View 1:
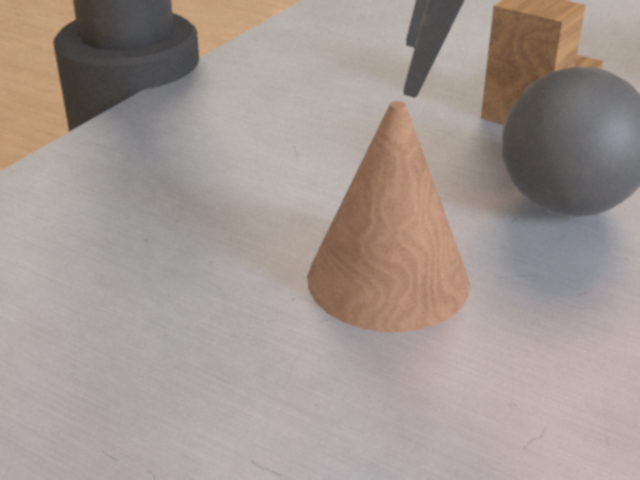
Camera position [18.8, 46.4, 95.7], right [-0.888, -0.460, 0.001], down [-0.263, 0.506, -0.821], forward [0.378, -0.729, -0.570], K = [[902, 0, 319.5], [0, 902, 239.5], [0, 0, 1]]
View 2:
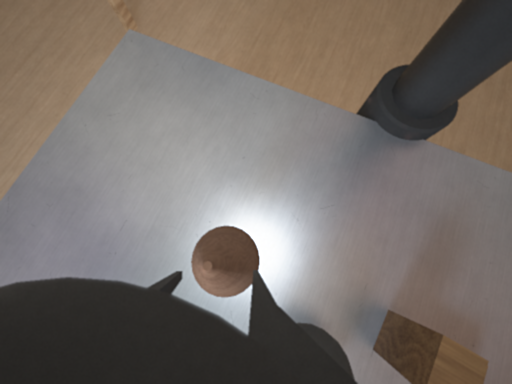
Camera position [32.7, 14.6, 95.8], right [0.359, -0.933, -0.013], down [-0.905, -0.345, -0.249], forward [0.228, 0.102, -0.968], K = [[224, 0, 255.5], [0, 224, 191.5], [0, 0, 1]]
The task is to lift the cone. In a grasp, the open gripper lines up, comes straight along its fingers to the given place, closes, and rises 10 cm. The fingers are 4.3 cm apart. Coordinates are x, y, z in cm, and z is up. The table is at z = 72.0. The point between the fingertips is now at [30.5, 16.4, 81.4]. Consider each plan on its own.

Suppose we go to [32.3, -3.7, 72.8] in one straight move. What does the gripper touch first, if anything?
The stepped block

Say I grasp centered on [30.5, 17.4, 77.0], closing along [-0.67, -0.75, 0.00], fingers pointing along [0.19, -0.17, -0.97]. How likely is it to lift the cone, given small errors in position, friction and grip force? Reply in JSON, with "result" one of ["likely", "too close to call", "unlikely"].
{"result": "likely"}

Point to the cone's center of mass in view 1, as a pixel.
[390, 235]

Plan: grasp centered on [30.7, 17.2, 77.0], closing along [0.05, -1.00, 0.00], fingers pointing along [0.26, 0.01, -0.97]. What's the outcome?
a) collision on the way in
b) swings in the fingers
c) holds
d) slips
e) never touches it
c

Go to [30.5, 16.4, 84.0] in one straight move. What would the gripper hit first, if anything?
Nothing

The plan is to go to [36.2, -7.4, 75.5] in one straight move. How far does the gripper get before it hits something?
All the way
